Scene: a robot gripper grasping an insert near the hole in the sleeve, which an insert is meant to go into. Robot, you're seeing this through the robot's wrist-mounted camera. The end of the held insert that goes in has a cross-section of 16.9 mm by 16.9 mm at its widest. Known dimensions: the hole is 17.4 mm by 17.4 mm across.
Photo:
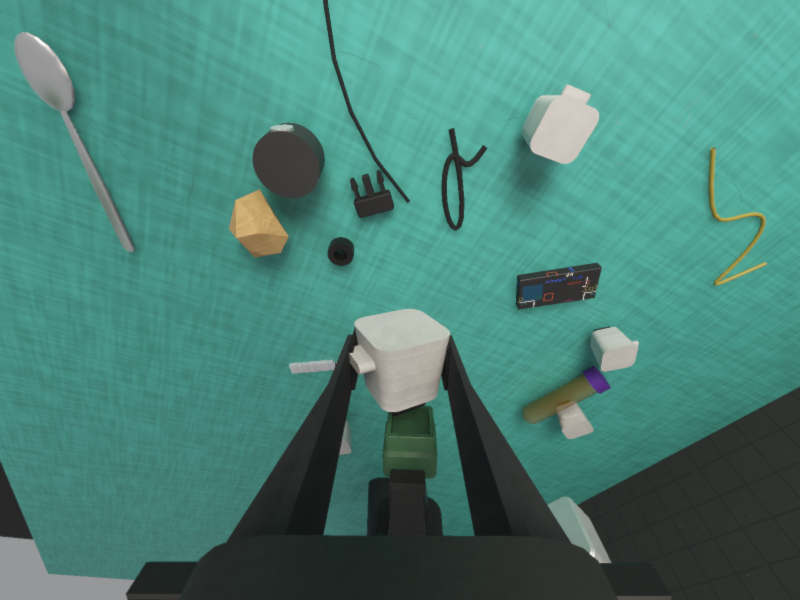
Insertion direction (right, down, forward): [0.00, 0.93, 0.36]
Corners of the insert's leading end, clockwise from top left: (377, 396), (407, 387), (424, 406), (392, 416)
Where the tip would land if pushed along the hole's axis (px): (400, 416)
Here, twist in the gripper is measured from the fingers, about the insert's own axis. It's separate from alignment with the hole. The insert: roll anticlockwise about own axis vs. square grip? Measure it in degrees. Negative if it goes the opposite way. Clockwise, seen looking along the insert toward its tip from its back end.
27
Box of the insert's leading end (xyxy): [377, 387, 424, 416]
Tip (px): (400, 401)
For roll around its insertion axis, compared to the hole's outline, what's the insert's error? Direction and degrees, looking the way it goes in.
Counterclockwise 30°
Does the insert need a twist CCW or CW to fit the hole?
It needs a 30° twist CW.
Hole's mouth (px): (410, 420)
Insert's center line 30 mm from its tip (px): (400, 344)
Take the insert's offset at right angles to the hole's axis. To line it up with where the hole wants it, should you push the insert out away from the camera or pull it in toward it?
Pull in
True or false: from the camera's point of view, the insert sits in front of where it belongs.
False
